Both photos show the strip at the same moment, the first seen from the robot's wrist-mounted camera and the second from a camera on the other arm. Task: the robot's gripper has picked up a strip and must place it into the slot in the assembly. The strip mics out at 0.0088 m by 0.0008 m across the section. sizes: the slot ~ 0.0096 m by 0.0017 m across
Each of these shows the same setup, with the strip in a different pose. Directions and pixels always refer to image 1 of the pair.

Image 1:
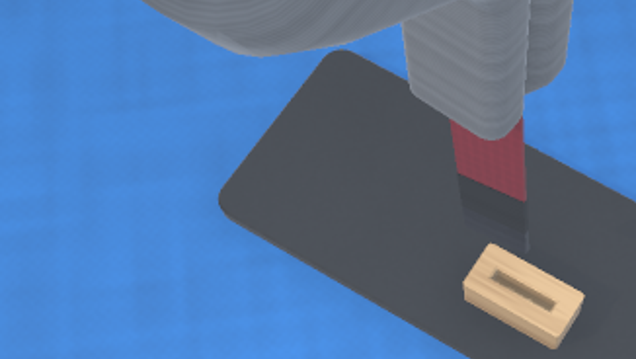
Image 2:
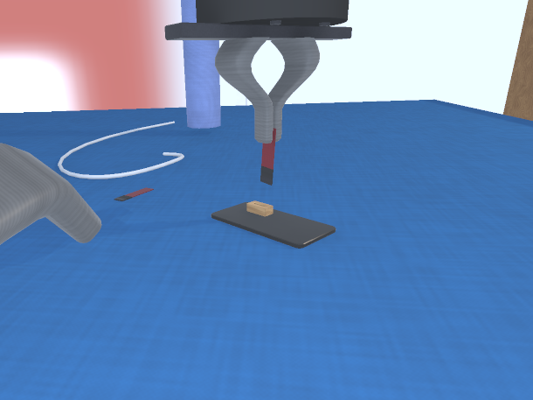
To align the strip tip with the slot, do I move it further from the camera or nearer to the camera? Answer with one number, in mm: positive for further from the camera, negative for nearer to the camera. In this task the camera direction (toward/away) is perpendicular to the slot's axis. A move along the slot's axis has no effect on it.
-0.3

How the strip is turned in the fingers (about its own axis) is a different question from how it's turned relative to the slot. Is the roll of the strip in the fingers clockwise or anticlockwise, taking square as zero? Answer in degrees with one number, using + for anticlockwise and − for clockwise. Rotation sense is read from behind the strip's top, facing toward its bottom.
6

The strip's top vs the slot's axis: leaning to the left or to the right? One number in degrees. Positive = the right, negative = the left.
-5

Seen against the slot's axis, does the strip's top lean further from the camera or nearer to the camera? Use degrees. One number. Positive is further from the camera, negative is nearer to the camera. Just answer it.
7

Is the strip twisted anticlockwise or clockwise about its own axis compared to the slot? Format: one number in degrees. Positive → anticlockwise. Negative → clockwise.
1

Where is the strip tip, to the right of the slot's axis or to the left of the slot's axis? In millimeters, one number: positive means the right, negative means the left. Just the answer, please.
-4.0
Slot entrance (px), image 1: (523, 289)
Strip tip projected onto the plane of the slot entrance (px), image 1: (495, 285)

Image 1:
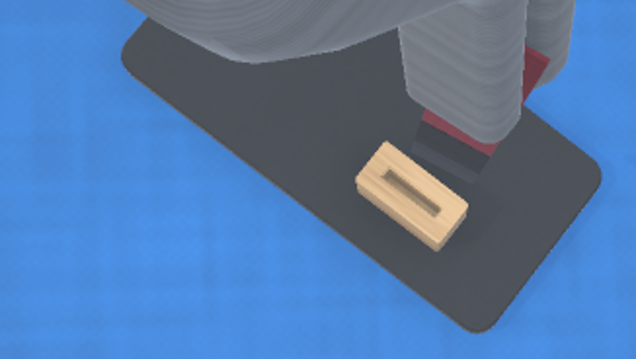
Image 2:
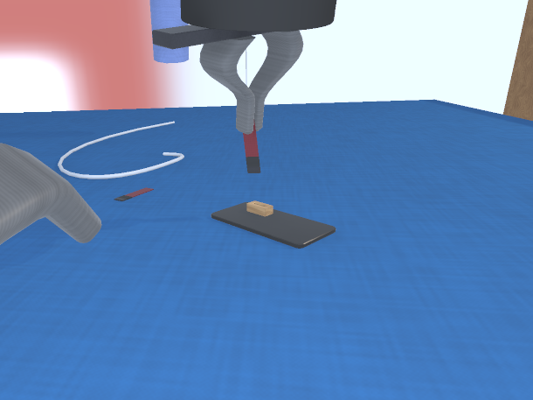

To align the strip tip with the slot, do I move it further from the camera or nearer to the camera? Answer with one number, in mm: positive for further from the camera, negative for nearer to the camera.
2.6

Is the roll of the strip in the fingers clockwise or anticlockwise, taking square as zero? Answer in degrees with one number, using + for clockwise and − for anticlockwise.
-14

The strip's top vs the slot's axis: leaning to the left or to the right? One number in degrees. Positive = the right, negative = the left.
7

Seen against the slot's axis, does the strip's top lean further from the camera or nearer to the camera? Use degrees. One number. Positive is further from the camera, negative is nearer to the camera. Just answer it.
-1

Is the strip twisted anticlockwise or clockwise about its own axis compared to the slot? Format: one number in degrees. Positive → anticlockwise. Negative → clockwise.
12

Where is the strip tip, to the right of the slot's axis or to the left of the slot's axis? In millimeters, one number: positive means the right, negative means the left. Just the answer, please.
3.9
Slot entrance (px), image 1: (412, 192)
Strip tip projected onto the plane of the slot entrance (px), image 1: (437, 211)

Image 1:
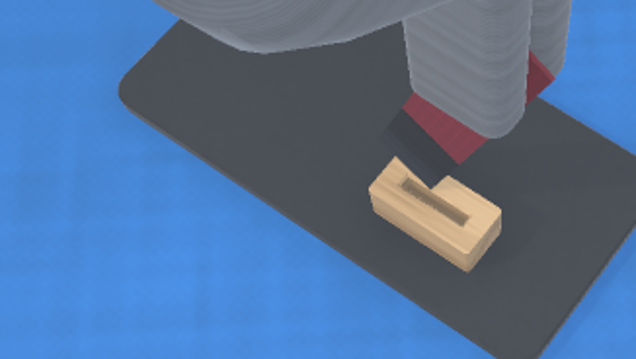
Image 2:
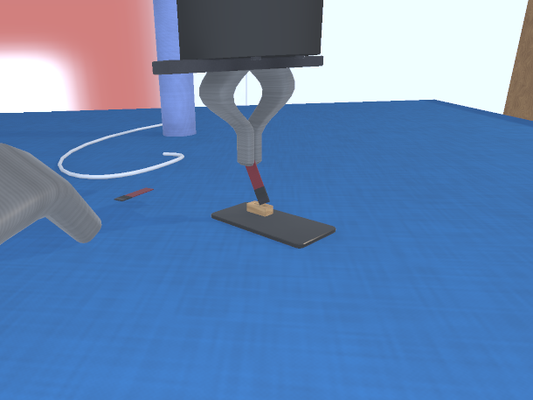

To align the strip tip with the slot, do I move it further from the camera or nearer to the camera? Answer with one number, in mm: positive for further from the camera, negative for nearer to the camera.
-4.4

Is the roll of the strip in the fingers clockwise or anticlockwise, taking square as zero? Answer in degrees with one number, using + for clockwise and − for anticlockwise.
1

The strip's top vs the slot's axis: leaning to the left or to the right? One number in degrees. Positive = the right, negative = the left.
20

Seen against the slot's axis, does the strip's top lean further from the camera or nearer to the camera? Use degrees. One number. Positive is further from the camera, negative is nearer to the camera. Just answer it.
-17

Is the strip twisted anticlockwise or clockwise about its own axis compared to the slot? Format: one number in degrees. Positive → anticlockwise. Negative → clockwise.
-1

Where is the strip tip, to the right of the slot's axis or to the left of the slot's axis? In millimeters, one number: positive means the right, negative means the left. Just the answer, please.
-2.8
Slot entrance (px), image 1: (434, 200)
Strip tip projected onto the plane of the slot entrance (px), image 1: (408, 171)

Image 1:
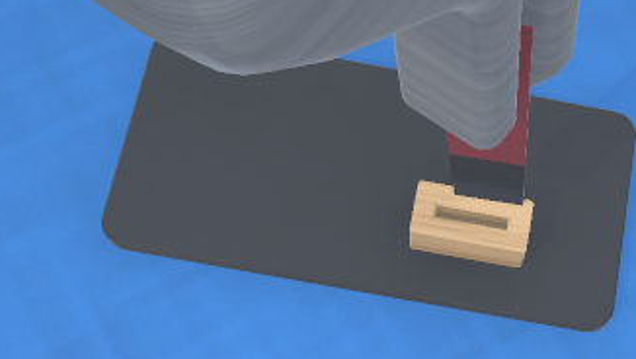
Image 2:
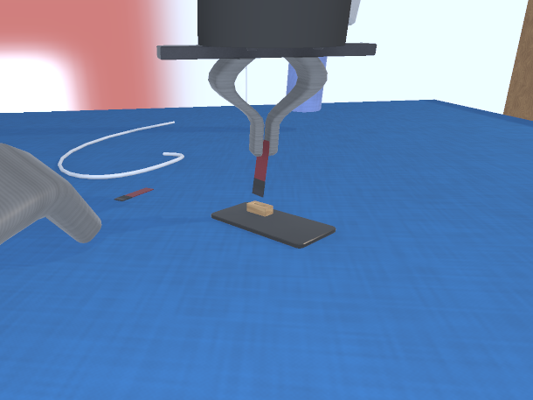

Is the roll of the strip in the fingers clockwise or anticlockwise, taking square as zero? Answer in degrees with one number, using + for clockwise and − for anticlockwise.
-26

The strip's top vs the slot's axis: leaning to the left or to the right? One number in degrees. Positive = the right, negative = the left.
-6

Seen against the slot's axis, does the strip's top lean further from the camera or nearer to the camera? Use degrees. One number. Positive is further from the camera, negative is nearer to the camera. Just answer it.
-3

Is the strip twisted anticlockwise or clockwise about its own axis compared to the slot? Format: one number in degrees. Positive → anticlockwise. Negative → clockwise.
-1

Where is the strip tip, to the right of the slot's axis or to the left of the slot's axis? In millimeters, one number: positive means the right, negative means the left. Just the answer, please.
1.7
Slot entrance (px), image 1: (472, 216)
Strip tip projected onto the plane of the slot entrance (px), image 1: (485, 218)

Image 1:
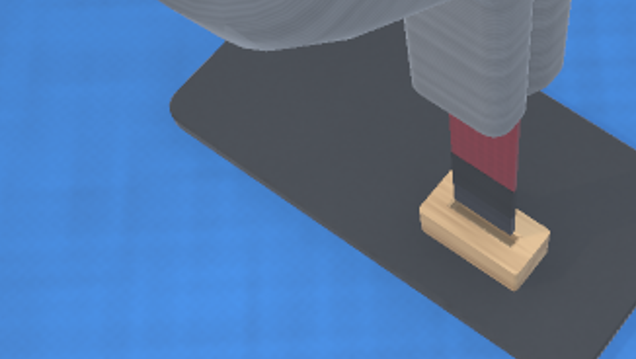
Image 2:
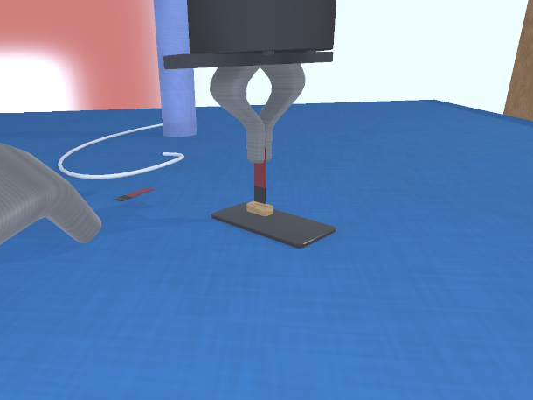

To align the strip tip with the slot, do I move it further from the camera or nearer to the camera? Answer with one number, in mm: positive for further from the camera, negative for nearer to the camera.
0.0

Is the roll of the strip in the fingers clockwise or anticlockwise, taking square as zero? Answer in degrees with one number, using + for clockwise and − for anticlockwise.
0

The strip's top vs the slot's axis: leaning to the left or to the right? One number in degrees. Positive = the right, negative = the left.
0

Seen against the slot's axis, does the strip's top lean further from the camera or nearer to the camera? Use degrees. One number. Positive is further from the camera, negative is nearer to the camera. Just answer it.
0

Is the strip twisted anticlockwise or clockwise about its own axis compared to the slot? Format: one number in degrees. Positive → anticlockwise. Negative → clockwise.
0

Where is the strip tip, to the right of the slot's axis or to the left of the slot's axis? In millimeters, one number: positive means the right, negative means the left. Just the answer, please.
0.0
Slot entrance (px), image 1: (484, 220)
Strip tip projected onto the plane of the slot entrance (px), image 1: (484, 220)
